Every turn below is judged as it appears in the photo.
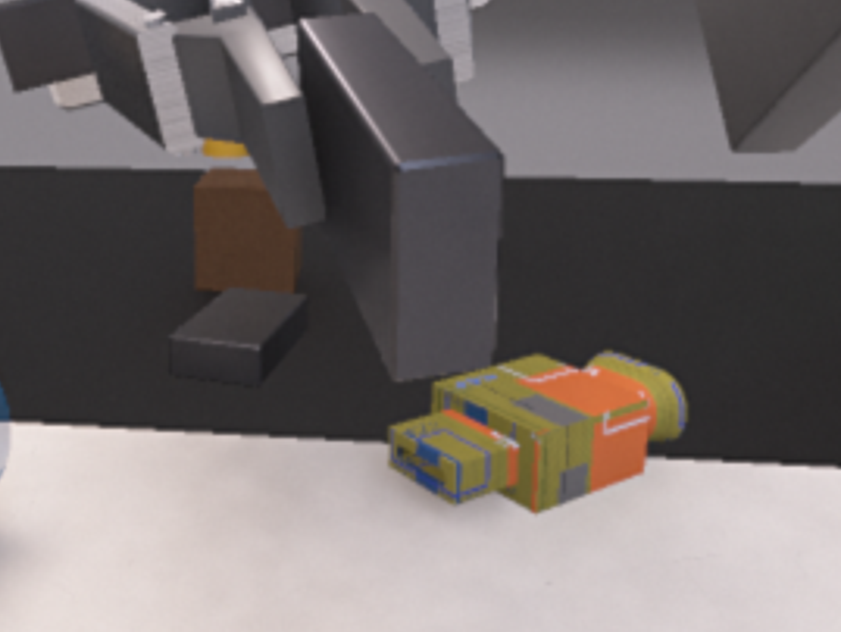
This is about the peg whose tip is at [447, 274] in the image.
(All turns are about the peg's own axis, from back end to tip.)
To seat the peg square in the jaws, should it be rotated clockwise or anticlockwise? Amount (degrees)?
Anticlockwise, 8°

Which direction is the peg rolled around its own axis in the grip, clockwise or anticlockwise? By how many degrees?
Clockwise, 8°
